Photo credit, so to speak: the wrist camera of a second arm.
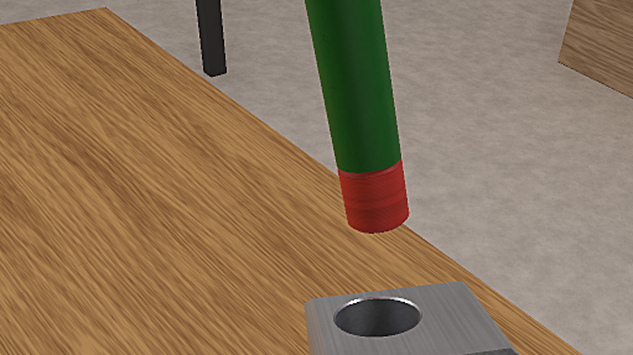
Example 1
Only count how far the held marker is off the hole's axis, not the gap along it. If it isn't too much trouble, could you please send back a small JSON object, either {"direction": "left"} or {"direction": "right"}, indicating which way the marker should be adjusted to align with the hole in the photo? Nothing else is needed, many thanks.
{"direction": "left"}
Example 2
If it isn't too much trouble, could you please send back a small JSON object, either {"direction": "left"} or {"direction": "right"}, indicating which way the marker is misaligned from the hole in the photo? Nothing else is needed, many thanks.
{"direction": "right"}
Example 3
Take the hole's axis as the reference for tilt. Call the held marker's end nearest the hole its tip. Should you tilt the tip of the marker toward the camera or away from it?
toward
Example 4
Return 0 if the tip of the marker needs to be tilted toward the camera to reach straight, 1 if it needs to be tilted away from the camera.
0
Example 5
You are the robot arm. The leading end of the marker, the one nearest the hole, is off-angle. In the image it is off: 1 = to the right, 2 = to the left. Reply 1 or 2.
1
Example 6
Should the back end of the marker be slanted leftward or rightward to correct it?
It should be slanted rightward.
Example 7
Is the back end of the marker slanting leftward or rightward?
It slants leftward.
